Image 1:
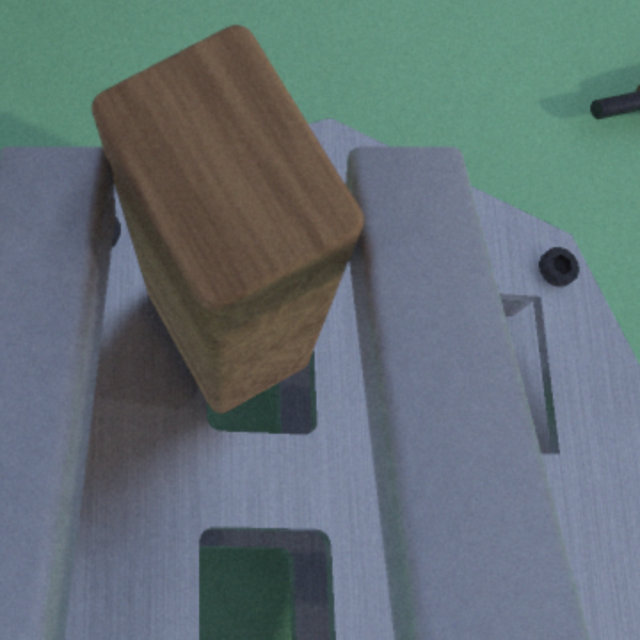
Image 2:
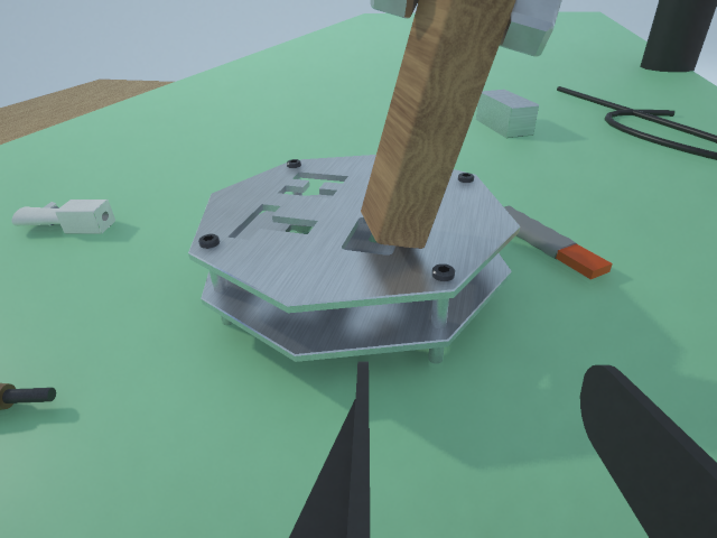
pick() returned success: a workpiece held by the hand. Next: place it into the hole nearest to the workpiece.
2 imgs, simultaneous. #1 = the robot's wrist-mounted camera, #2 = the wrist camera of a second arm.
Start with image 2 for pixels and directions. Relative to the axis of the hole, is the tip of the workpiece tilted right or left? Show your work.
Tip at (391, 229)
50 mm back along its center line: (441, 72)
If it were straight, that would be at (393, 67)
The difference has a component of 49.4 px right
At about 3.66 px/mm, that's 49.4 / 3.66 = 13.5 mm
Its back end leans asin(13.5 / 50) = 16° that way, so its tip points left
Final answer: Left
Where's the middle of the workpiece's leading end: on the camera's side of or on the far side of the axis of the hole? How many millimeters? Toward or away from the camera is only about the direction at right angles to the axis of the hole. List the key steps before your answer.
Image 2: tip at (391, 229), hole at (374, 234)
Image 1: tip at (227, 323), hole at (261, 356)
Let g be the gap along the axis, d the offset away from image 2's camera, and s the offset to the right in image 2
s ≈ 5.6 mm
In image 2 it looks 1.6 mm out along the axis: 0.87 g + 0.49 d - 0.01 s = 1.6
In image 1 it looks -7.2 mm across the axis (right is positive): 0.84 d - 0.55 s = -7.2
Solving: g = 4.7 mm, d = -4.9 mm
Final answer: Camera's side, 4.9 mm
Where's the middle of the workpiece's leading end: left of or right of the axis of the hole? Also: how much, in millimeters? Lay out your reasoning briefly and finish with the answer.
Tip at (391, 229), hole at (374, 234)
Gap along the axis ≈ 4.8 mm
Pushed straight in, it lands at (390, 241)
Its miss has a component of 16.3 px right
Scale that way ≈ 2.92 px/mm
Offset = 16.3 / 2.92 = 5.6 mm
Final answer: Right, 5.6 mm
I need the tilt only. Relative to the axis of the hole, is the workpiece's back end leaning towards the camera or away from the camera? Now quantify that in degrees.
Away, 4°
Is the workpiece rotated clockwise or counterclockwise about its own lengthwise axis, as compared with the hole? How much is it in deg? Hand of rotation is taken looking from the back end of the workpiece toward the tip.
Counterclockwise, 29°
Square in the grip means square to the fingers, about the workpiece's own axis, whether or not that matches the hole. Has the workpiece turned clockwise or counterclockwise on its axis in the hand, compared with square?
Counterclockwise
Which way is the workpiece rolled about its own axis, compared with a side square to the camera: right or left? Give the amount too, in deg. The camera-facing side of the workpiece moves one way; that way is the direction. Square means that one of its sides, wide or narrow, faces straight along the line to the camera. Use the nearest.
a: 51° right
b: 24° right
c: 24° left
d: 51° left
b
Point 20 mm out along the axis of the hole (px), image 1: (298, 317)
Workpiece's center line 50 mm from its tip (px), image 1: (226, 242)
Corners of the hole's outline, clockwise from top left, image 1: (205, 280), (311, 288), (318, 435), (206, 430)
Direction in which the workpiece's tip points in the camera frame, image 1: [0.00, 0.28, 0.96]
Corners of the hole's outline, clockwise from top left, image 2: (359, 216), (406, 221), (391, 255), (339, 249)
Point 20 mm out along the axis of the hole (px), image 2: (374, 180)
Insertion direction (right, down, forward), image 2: [0.03, 0.83, 0.56]
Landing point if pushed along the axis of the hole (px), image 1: (219, 332)
